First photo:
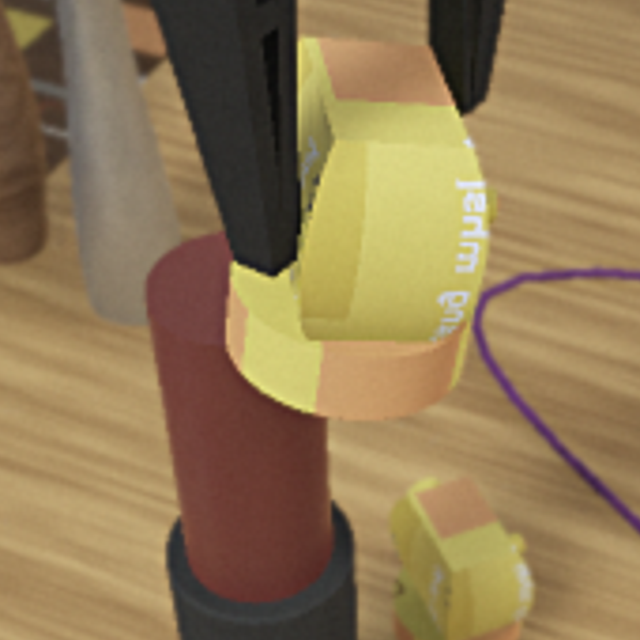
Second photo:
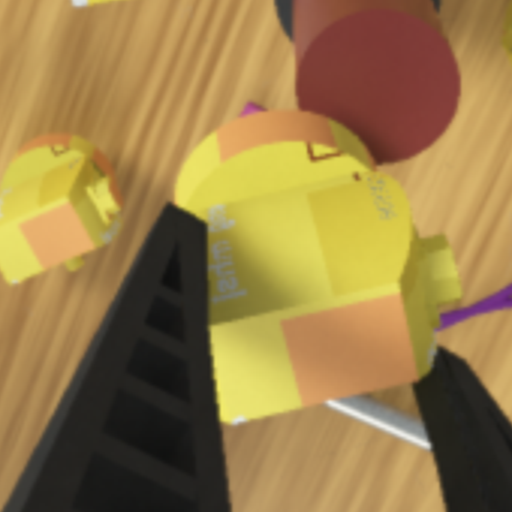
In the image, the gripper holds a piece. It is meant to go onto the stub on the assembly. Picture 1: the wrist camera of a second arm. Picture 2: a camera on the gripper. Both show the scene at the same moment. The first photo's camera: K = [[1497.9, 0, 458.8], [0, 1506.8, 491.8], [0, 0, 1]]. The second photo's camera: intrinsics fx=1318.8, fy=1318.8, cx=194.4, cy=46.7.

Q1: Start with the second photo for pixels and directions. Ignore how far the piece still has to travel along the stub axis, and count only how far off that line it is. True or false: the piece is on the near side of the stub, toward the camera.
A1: False
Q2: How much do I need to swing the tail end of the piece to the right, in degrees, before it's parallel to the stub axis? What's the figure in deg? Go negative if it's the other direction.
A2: -6
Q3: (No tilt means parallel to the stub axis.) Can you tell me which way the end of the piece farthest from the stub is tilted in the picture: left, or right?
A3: Right
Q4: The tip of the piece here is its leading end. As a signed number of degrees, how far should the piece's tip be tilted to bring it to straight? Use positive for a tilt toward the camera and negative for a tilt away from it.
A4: -9°
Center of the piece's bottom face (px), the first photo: (345, 346)
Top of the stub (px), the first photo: (232, 285)
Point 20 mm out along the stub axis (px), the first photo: (218, 153)
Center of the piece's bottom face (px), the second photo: (277, 200)
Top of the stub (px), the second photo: (377, 88)
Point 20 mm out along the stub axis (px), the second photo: (389, 141)
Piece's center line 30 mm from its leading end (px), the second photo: (308, 337)
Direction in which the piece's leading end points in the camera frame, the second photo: [-0.06, -0.42, 0.90]
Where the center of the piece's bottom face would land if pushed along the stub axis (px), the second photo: (277, 192)
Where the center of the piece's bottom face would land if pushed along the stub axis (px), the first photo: (345, 363)
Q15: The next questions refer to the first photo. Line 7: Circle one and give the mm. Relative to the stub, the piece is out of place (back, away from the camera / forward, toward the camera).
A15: Forward, toward the camera, 15 mm
